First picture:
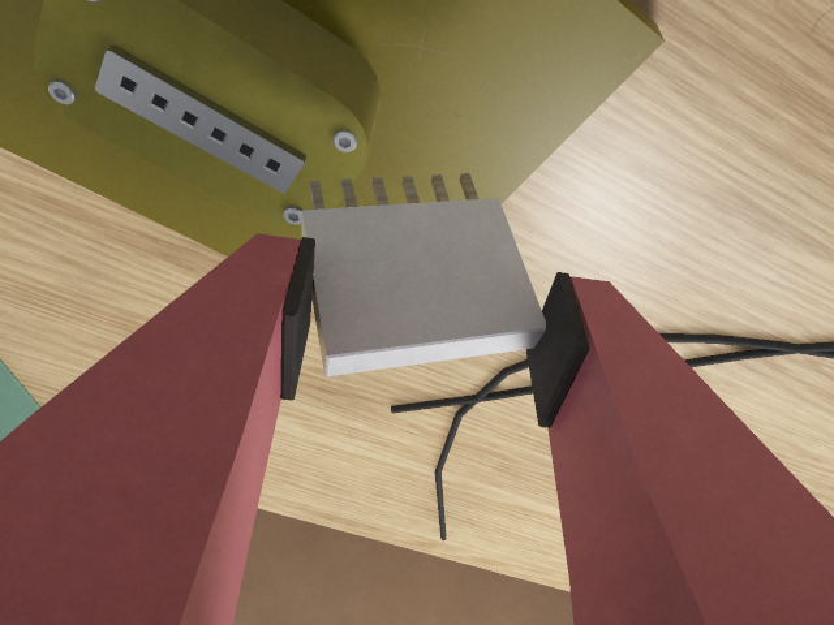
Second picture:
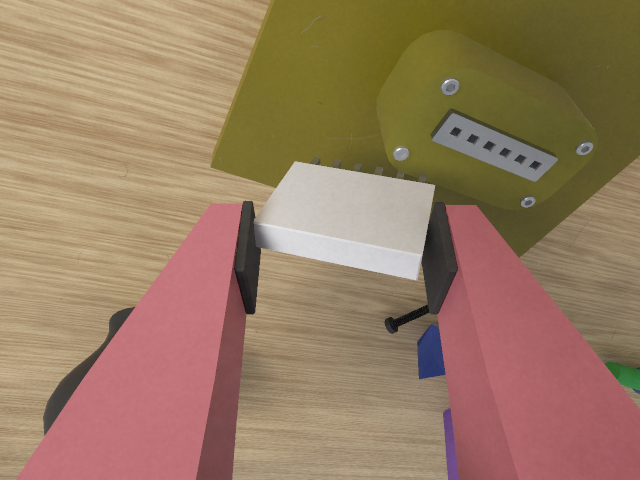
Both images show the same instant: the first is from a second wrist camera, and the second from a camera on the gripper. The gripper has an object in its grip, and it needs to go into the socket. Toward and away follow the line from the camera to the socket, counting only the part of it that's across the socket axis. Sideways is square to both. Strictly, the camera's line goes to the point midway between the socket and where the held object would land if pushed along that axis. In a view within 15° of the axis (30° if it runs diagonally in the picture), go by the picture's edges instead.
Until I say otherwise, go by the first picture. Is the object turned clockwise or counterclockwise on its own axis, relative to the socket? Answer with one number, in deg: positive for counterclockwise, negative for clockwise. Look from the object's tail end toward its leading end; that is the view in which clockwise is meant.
25

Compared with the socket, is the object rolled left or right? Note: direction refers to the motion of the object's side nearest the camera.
left

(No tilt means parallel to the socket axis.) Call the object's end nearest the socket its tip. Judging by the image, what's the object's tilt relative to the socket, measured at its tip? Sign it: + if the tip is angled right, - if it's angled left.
-21°

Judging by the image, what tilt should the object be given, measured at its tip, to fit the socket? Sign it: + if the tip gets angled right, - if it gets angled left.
21°

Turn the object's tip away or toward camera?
away

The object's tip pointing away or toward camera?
toward
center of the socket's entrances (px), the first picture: (203, 127)
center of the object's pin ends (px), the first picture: (392, 180)
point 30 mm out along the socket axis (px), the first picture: (132, 246)
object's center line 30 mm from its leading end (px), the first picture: (435, 338)
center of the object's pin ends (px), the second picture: (369, 168)
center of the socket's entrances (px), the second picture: (497, 149)
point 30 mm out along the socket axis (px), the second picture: (541, 240)
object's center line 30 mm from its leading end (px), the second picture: (336, 243)
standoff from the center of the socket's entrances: 5.6 mm
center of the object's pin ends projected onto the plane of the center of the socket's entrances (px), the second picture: (366, 153)
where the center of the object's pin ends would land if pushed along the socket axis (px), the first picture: (395, 161)

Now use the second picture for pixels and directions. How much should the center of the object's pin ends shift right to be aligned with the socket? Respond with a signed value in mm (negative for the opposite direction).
29.8

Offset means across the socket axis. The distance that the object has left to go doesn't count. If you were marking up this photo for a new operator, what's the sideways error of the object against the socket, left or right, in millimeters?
Left, 29.8 mm

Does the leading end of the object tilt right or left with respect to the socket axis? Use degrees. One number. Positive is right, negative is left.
13

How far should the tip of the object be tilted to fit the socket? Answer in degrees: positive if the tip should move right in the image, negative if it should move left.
-13°

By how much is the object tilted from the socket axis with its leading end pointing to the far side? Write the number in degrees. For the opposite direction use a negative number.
17

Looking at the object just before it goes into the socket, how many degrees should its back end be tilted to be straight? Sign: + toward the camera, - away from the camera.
-17°
